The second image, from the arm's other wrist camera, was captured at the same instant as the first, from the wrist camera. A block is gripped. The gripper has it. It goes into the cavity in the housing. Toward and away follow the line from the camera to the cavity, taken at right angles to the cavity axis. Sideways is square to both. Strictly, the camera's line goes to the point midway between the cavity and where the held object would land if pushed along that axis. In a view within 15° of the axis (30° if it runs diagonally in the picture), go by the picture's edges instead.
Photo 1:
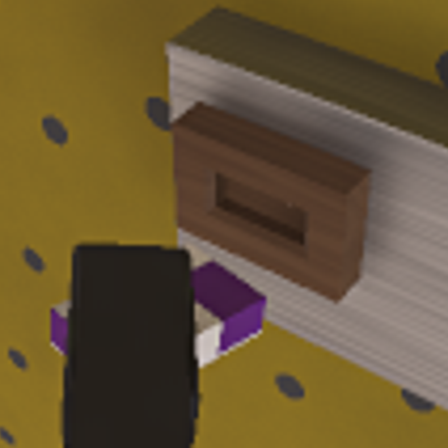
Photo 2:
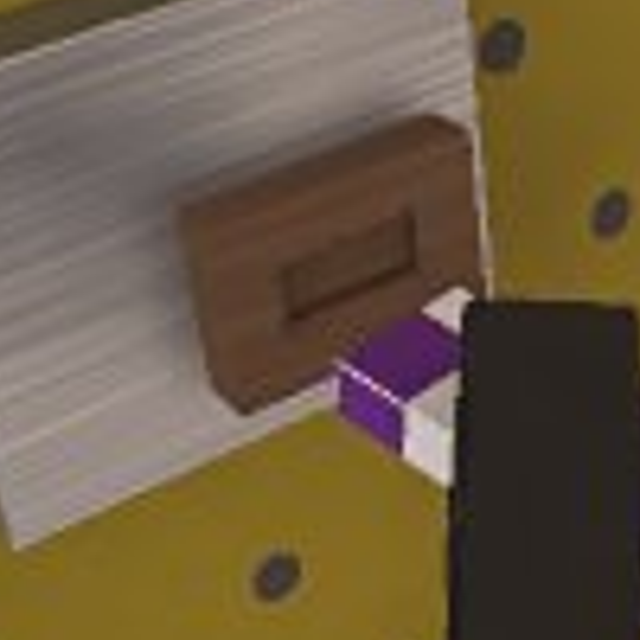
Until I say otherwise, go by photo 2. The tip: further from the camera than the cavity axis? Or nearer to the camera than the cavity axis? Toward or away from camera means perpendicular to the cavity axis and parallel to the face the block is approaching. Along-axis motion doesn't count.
nearer
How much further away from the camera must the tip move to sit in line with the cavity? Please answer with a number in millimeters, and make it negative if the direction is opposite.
3.9
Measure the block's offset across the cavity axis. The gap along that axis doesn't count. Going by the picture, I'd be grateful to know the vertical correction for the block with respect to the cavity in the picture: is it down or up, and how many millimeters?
Up, 4.4 mm
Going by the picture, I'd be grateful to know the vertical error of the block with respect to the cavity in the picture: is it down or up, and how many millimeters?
Down, 4.4 mm
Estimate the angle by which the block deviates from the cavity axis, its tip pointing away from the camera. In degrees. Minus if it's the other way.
-13.8
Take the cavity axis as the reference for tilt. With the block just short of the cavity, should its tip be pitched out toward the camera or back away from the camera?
Back away from the camera
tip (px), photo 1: (225, 286)
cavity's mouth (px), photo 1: (255, 213)
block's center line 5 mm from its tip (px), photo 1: (202, 297)
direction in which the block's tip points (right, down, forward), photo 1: [0.75, -0.37, 0.54]
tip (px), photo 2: (398, 349)
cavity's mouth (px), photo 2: (357, 272)
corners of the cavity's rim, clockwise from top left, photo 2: (282, 270), (420, 214), (427, 274), (292, 331)
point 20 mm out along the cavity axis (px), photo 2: (456, 338)
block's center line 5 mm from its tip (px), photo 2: (431, 370)
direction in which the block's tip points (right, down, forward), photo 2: [-0.75, -0.44, 0.49]
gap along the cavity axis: 17.6 mm
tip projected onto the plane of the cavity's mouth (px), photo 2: (313, 289)
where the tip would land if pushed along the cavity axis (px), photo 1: (284, 226)
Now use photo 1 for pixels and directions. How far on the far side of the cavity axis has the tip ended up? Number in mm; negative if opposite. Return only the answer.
-2.9
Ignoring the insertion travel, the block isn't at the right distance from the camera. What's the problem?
It's too close to the camera.
